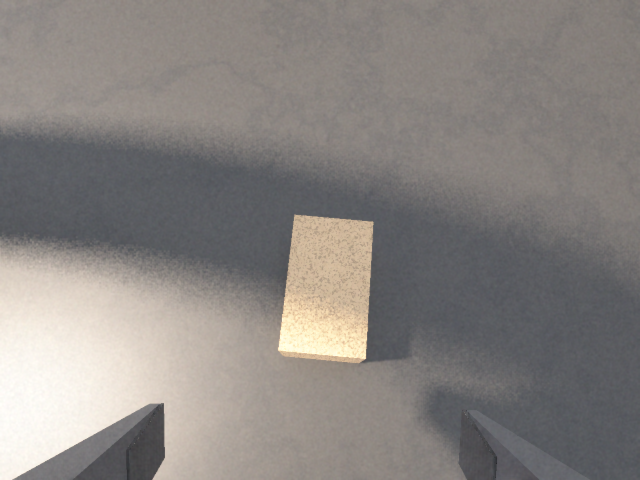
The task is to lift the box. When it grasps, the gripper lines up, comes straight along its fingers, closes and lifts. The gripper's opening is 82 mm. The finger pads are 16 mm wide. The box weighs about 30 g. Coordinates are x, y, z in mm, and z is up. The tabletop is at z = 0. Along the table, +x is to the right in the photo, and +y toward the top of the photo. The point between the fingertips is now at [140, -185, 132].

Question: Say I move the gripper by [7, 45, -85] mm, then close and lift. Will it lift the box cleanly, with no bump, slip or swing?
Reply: No

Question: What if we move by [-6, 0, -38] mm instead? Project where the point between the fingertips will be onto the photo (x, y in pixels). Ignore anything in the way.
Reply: [294, 424]
